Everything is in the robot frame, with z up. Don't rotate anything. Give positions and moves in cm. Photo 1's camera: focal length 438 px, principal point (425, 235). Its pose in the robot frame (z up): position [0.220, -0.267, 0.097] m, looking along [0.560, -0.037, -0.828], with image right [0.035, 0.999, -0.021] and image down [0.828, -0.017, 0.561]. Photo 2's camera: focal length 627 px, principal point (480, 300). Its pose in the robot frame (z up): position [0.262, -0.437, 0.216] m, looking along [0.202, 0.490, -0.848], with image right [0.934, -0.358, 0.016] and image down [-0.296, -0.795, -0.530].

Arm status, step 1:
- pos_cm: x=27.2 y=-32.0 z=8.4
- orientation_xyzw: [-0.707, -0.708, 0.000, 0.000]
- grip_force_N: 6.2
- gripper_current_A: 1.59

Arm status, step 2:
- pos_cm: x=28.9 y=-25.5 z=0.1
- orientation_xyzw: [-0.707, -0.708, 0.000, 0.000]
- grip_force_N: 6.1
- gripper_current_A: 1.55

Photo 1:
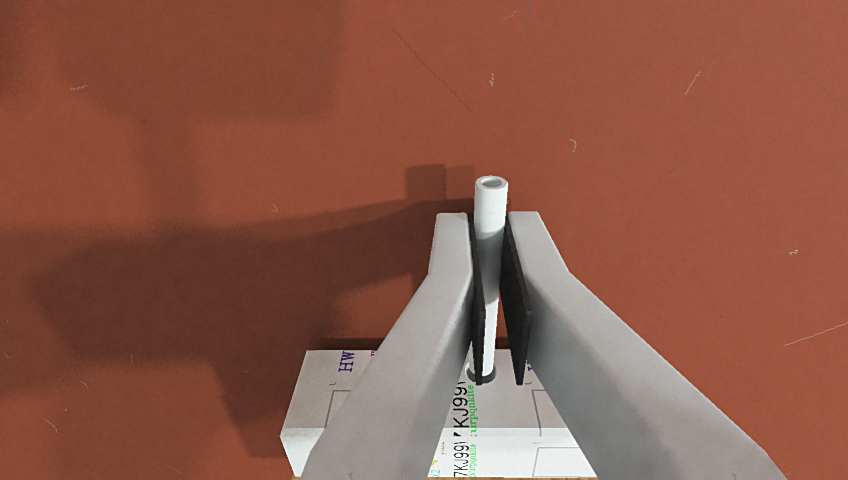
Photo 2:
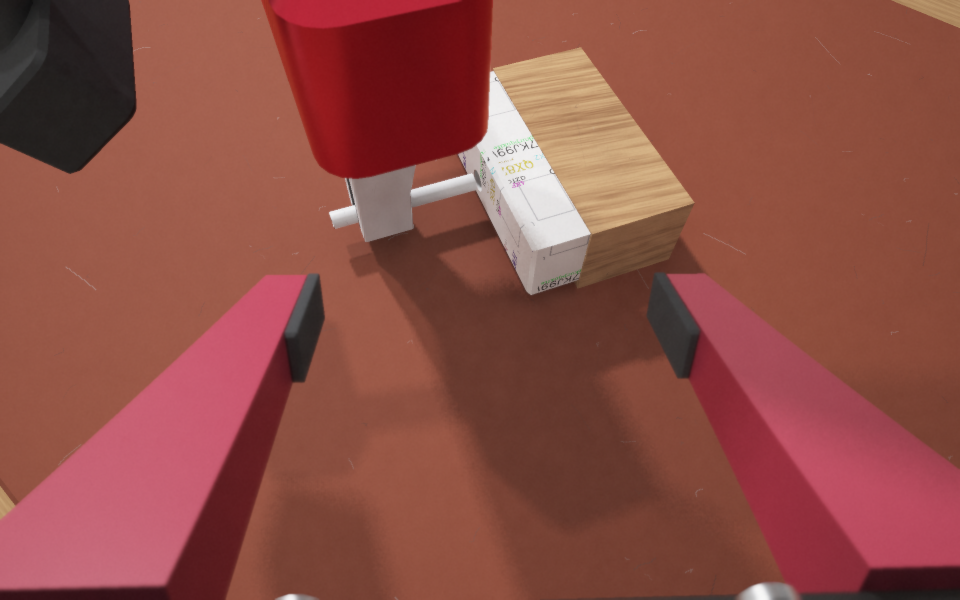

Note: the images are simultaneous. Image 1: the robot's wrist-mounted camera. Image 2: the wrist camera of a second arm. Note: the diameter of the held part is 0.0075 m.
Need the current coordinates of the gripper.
x=28.9 y=-25.5 z=0.1
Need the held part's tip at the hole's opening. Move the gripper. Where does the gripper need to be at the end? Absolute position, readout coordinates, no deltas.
x=29.1 y=-25.5 z=0.1
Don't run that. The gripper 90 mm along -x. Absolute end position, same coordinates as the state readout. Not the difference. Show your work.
Now at x=28.9 y=-25.5 z=0.1
Move by x=-9.0 y=0.0 z=0.0
x: 28.9 - 9.0 = 19.9
y: -25.5 + 0.0 = -25.5
z: 0.1 + 0.0 = 0.1
=> x=19.9 y=-25.5 z=0.1
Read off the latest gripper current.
1.55 A
